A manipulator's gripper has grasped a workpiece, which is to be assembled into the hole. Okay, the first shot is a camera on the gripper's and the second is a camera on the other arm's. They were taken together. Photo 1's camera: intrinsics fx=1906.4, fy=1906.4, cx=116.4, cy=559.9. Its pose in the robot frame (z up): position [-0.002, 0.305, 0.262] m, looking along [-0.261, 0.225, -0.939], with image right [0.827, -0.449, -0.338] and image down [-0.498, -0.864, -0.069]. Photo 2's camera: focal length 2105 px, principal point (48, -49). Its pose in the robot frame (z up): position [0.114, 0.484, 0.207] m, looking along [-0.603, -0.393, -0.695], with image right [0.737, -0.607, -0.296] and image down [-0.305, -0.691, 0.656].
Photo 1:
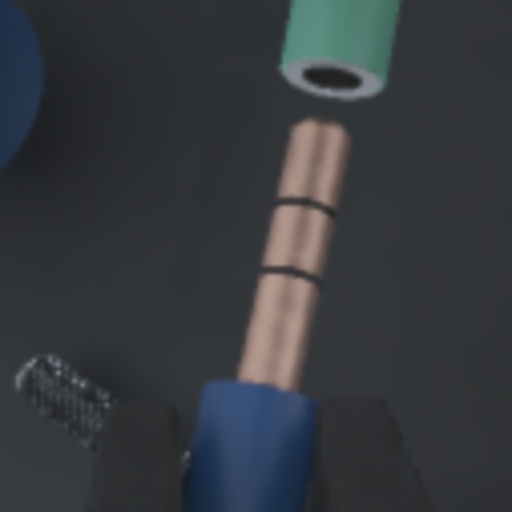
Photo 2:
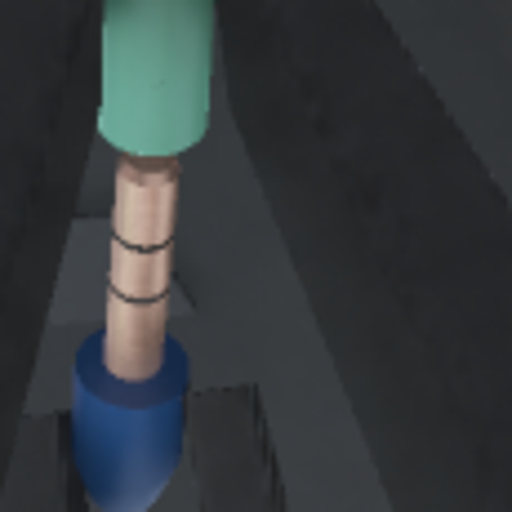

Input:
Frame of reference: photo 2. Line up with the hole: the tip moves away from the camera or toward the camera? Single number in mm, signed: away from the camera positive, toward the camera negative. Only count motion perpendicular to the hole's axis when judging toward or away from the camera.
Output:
-0.1

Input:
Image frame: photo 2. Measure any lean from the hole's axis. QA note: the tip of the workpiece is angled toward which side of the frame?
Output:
Right

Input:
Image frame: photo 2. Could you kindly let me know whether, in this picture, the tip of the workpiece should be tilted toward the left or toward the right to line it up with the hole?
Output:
The tip should be tilted toward the left.

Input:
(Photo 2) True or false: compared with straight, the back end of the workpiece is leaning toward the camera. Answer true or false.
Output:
true

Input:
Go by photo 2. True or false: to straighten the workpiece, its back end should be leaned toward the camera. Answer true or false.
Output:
false
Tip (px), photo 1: (323, 127)
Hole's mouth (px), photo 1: (332, 78)
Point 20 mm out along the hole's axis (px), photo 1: (299, 260)
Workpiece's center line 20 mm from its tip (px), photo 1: (284, 308)
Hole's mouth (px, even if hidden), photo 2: (151, 120)
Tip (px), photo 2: (149, 159)
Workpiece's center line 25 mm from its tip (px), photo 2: (135, 333)
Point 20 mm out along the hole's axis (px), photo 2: (145, 260)
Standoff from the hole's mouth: 5.4 mm
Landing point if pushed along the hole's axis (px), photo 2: (150, 120)
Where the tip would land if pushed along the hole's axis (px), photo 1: (331, 78)

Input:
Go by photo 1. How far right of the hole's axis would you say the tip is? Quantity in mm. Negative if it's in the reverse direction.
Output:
-0.1

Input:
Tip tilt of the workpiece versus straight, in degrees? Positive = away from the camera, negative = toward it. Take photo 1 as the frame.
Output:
+2°

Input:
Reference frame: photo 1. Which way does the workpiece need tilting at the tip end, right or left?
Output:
Left

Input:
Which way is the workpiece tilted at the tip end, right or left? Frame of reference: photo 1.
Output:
Right
